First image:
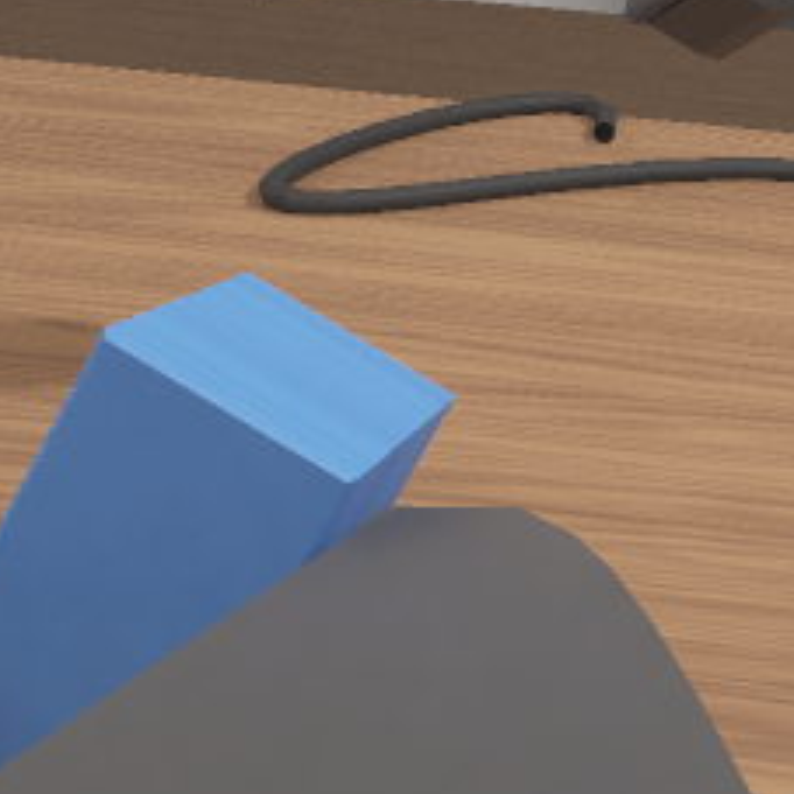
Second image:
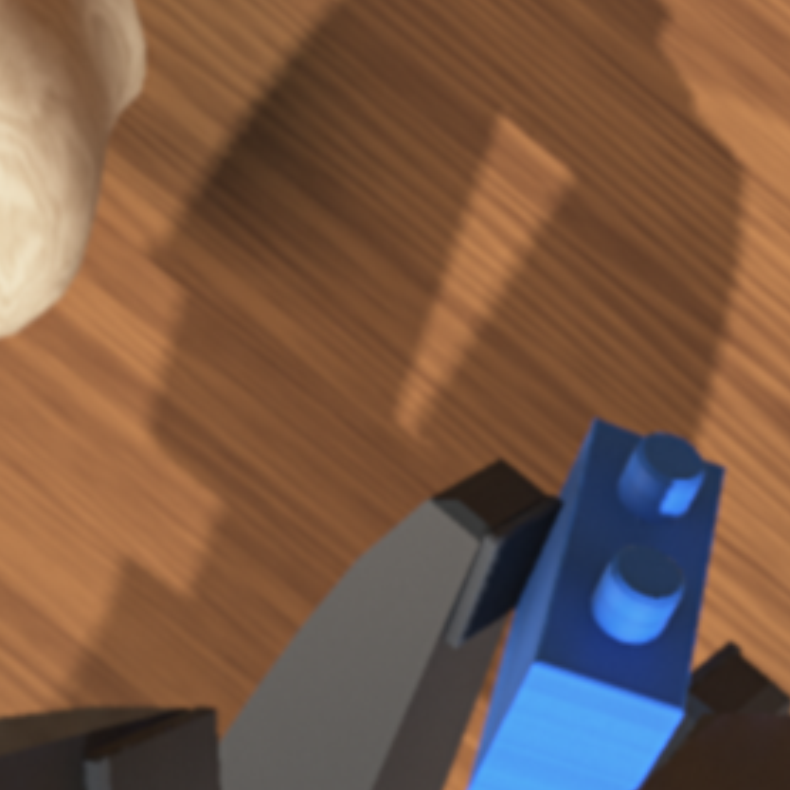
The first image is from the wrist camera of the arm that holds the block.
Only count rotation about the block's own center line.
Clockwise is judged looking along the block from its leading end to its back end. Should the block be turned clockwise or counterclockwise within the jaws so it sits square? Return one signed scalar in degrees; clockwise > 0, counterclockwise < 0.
30

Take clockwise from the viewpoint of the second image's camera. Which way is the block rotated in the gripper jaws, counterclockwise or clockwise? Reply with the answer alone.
counterclockwise
